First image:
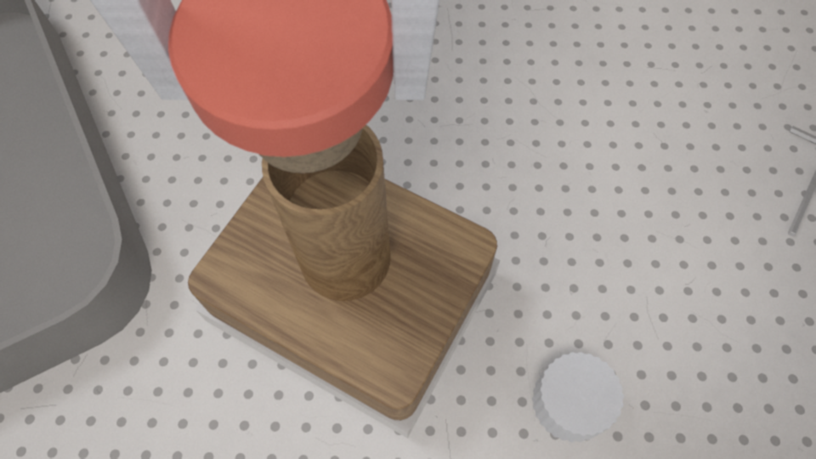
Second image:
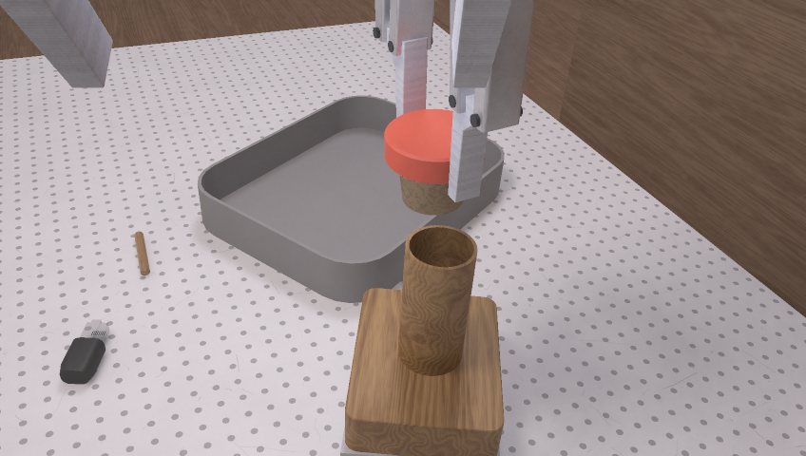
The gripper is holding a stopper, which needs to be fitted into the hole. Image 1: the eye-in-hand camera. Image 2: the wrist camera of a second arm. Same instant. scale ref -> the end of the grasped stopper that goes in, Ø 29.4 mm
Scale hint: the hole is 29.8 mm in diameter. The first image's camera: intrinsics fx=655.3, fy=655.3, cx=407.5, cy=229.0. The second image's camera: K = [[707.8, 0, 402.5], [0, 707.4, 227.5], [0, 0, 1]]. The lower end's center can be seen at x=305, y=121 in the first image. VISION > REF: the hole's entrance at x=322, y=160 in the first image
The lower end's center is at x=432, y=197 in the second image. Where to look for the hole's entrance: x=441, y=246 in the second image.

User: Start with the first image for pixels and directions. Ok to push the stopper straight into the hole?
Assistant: No. Tilt the stopper's back end 3.0 degrees further from the camera, pivoting on its lower end. Shift the stopper 2 mm to the right and 7 mm further from the camera. Then guide it straight in.
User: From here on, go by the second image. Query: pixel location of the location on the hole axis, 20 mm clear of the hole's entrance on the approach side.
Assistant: x=445, y=210
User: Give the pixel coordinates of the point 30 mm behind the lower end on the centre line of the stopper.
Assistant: x=435, y=136
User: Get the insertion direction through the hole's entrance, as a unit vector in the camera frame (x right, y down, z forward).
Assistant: [-0.05, 0.81, 0.59]
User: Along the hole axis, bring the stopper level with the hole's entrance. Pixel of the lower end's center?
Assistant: x=427, y=250
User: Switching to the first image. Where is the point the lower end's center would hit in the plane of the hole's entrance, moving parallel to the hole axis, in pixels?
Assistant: x=321, y=183
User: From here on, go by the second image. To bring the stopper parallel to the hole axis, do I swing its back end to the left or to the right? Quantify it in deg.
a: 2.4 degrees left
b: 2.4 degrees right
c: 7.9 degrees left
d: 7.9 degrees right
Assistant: b
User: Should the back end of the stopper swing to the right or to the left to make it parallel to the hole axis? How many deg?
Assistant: Right, 2.4 degrees
